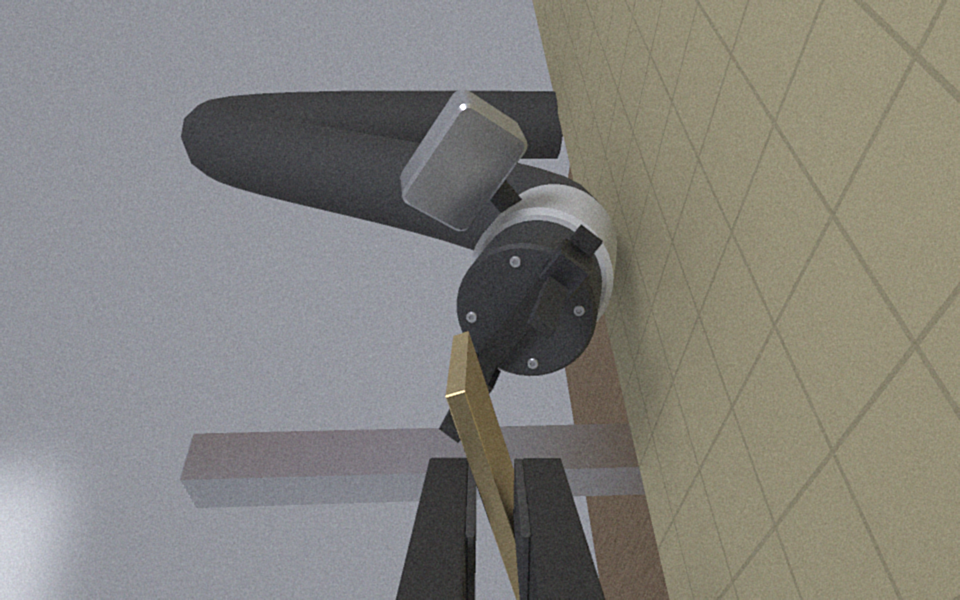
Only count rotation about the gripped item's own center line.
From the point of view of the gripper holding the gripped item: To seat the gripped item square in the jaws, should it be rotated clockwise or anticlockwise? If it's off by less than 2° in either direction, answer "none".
Clockwise
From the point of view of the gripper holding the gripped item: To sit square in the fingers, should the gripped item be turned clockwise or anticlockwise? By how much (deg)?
Clockwise, 17°
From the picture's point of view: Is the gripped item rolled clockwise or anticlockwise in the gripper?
Anticlockwise
